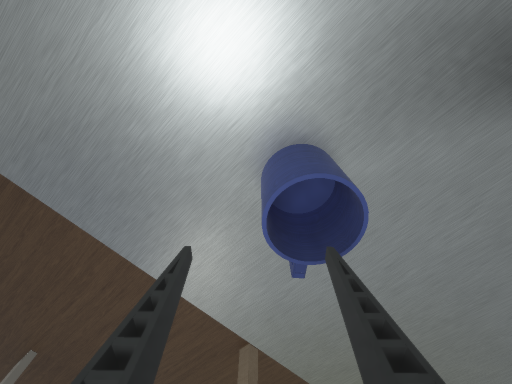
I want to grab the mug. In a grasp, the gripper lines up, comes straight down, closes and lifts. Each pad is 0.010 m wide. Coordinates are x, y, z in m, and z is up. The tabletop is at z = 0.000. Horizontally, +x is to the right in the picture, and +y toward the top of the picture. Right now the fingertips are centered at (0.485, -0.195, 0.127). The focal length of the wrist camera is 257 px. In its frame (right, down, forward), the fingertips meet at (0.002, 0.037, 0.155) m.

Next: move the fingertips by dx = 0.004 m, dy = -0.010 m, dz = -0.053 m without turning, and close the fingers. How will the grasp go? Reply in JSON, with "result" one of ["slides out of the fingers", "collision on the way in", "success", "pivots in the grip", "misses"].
{"result": "success"}
